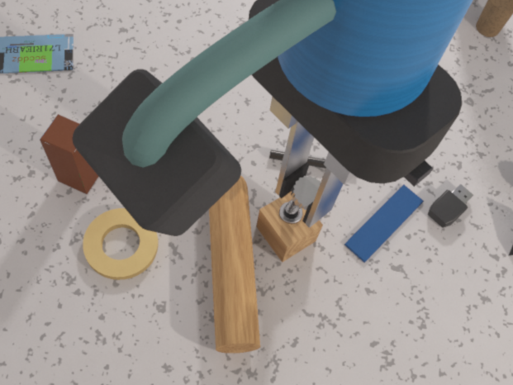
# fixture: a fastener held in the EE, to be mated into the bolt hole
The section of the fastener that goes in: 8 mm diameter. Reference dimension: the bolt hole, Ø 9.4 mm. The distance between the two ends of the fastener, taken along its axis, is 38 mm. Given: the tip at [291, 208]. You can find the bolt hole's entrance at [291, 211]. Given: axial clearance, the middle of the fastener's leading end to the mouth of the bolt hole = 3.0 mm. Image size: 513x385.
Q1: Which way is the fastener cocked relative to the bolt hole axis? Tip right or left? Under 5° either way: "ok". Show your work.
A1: Tip at [291, 208]
30 mm back along its center line: [305, 195]
If it were straight, that would be at [297, 187]
The difference has a component of 9.6 px right
At about 1.69 px/mm, that's 9.6 / 1.69 = 5.7 mm
Its top leans asin(5.7 / 30) = 11° that way, so its tip points left
Final answer: left
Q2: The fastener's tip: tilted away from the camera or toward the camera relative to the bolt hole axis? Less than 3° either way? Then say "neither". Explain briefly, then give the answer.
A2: Tip at [291, 208]
30 mm back along its center line: [305, 195]
If it were straight, that would be at [297, 187]
The difference has a component of 5.0 px toward the camera
At about 1.49 px/mm, that's 5.0 / 1.49 = 3.4 mm
Its top leans asin(3.4 / 30) = 7° that way, so its tip points away from the camera
Final answer: away
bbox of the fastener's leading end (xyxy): [285, 202, 296, 214]
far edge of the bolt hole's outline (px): [293, 205]
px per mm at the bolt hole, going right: 1.6
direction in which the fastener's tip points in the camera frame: [-0.21, 0.28, 0.94]
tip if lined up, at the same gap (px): [291, 210]
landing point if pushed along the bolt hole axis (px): [290, 210]
